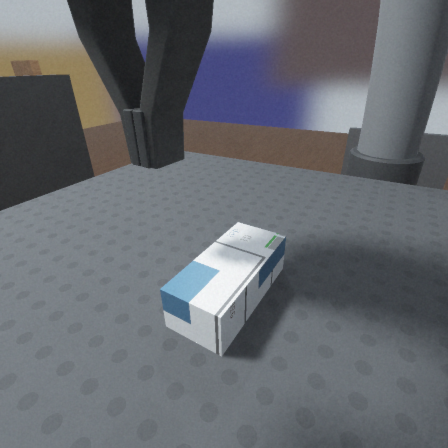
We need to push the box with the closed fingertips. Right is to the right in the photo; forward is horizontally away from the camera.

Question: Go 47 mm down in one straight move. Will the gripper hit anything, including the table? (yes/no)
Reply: no
